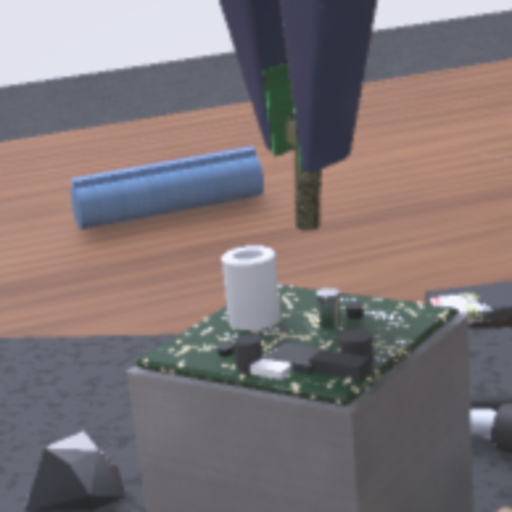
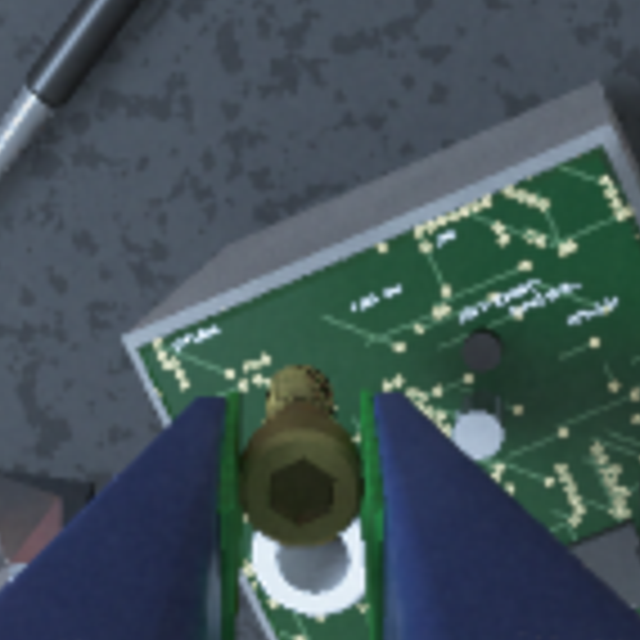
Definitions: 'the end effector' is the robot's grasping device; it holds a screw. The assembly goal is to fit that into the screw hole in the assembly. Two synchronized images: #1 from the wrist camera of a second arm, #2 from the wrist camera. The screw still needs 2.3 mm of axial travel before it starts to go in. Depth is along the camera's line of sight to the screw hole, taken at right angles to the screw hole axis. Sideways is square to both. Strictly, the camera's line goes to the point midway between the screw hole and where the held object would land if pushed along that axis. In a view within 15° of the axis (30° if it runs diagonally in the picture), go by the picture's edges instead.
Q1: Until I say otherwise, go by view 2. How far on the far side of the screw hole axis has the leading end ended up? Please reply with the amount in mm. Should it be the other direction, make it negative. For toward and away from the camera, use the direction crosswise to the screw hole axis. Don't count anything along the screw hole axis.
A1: -14.3
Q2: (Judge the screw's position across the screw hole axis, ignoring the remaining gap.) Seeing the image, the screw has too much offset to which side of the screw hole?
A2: The left
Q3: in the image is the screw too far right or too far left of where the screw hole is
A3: too far left
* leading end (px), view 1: [307, 226]
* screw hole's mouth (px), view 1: [248, 254]
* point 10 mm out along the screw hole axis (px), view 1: [244, 209]
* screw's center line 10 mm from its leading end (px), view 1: [308, 184]
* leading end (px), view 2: [300, 395]
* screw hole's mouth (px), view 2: [313, 559]
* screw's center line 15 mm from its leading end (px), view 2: [300, 449]
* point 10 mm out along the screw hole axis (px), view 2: [294, 600]
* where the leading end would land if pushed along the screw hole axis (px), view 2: [304, 388]
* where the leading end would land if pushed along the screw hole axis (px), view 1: [308, 236]
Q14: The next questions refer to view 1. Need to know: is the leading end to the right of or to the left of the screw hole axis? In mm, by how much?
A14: right, 13.4 mm
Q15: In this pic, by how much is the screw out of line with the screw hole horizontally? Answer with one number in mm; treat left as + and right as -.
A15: -13.4 mm
